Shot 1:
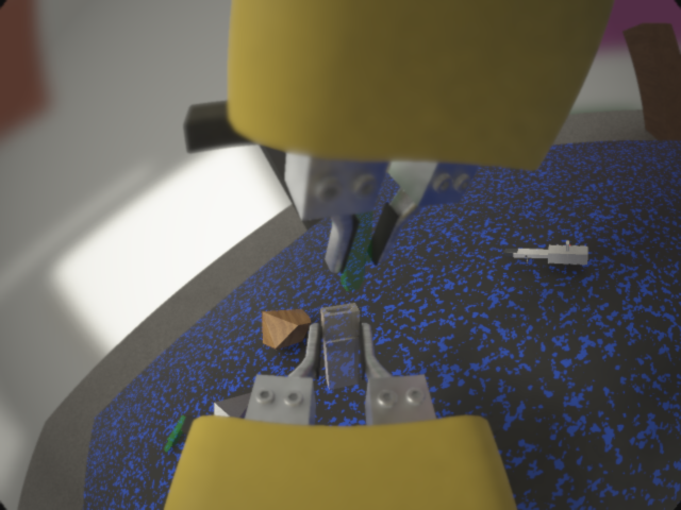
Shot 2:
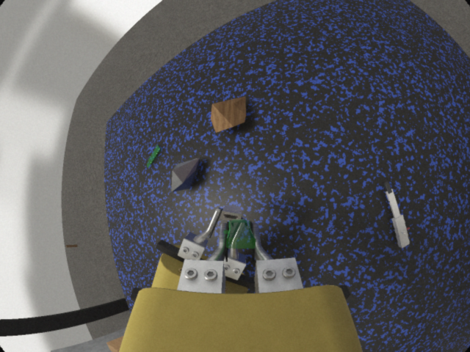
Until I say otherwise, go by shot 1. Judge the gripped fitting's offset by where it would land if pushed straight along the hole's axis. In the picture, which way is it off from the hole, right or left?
right

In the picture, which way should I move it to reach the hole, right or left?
left

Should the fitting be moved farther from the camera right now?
No

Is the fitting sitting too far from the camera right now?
Yes

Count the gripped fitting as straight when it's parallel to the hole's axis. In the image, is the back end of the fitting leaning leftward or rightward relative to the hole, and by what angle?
Rightward, 2°

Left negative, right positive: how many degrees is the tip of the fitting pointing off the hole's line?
-2°

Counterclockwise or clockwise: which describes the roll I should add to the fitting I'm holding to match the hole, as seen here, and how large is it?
Clockwise, 8°.
